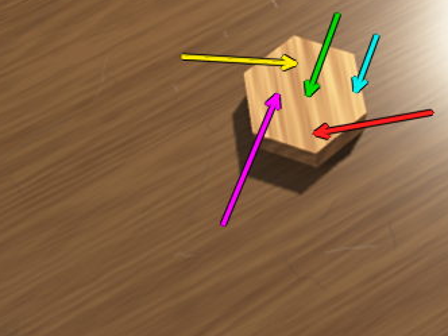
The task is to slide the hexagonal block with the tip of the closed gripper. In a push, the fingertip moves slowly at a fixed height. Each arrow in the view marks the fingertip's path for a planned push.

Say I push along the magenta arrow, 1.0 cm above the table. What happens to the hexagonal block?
It slides, and turns clockwise by about 15° (seen from above).
